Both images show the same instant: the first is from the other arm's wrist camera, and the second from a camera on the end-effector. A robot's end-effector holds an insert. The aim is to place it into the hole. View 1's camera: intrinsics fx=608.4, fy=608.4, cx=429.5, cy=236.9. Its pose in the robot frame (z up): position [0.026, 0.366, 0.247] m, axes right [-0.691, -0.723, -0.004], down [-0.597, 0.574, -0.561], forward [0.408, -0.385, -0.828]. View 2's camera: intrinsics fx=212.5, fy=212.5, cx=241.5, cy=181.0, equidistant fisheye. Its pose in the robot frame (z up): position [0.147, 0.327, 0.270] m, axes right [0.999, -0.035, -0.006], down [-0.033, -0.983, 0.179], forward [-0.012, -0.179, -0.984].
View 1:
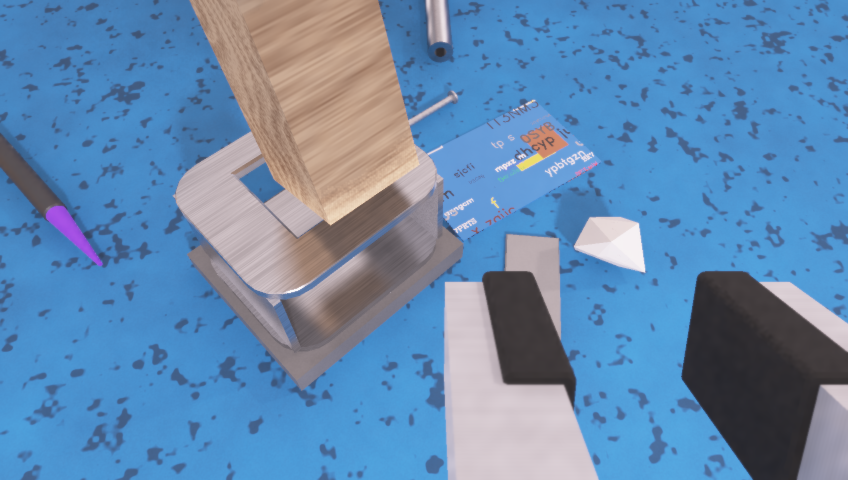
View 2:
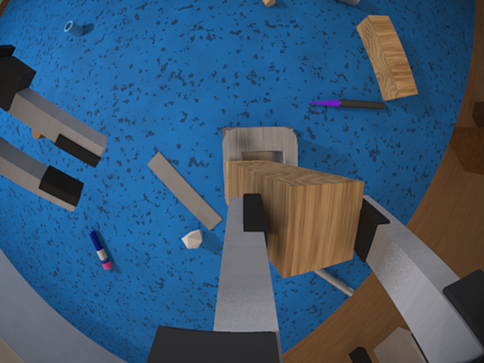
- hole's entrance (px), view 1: (308, 174)
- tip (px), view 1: (345, 172)
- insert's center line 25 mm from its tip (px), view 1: (323, 113)
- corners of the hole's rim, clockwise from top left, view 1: (234, 173), (317, 120), (382, 175), (297, 235)
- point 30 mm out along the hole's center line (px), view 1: (292, 116)
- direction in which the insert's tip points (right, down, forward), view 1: [0.18, 0.70, 0.69]
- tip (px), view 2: (247, 181)
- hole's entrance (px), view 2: (263, 172)
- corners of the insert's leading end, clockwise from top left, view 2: (226, 161), (267, 160), (266, 200), (227, 203)
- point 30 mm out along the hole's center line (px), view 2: (266, 178)
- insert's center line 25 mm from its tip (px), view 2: (256, 187)
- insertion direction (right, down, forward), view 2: [0.01, -0.18, 0.98]
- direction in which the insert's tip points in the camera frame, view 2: [-0.26, -0.17, 0.95]
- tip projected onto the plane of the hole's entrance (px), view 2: (247, 180)
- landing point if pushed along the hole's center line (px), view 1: (347, 187)
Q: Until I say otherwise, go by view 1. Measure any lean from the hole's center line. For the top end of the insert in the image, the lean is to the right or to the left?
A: left
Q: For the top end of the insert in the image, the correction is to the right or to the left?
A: right
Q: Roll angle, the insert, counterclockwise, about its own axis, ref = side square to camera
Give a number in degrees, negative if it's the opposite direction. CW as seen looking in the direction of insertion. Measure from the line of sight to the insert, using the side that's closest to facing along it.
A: 22.8
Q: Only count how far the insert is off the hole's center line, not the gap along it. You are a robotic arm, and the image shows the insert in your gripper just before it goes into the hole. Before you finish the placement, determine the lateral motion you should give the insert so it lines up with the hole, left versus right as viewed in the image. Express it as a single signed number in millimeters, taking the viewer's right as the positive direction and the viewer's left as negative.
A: -13.2 mm
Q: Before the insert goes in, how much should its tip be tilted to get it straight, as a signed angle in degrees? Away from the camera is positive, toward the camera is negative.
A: +13.6°
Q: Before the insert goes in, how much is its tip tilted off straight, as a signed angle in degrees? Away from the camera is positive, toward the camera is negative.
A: -13.6°
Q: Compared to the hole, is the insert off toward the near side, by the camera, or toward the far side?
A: Toward the near side, 10.3 mm.
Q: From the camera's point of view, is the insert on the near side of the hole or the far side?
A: The near side.
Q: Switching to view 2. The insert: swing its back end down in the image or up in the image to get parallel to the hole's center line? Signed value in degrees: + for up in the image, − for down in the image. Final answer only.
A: -0.4
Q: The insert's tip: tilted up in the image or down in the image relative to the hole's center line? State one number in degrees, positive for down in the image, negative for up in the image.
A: 0.4
